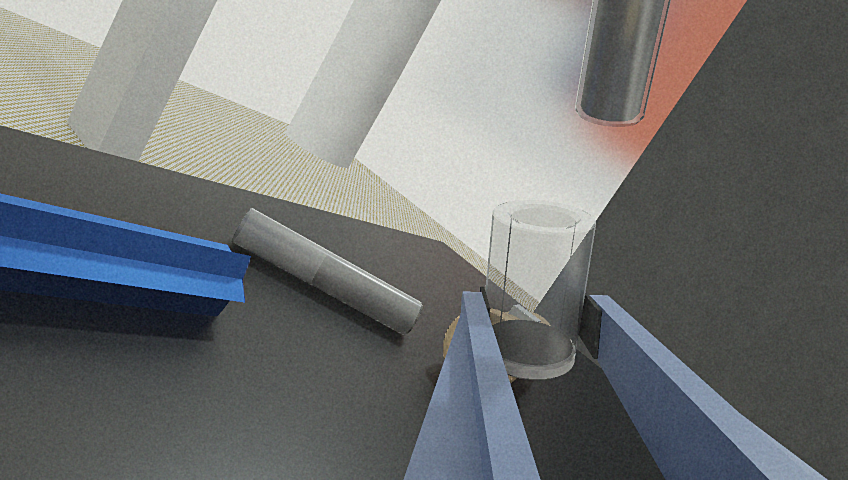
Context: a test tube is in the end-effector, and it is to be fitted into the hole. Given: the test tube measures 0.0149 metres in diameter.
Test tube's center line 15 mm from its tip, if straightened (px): [619, 44]
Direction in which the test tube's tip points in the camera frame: [-0.03, 0.85, 0.53]
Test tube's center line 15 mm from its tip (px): [621, 46]

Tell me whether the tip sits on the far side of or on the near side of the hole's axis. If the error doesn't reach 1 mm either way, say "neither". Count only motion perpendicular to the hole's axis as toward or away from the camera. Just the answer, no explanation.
Near side

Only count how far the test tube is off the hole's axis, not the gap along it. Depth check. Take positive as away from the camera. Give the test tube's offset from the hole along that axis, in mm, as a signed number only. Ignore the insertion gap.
-2.4
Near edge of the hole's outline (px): [541, 225]
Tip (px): [608, 115]

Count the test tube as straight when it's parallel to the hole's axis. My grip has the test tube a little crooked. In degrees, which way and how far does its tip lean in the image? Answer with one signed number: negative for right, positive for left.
2°

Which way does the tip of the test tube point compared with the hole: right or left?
Left
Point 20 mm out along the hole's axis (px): [554, 133]

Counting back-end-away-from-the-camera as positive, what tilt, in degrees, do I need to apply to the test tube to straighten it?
11 degrees

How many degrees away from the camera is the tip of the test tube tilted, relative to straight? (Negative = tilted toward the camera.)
11°
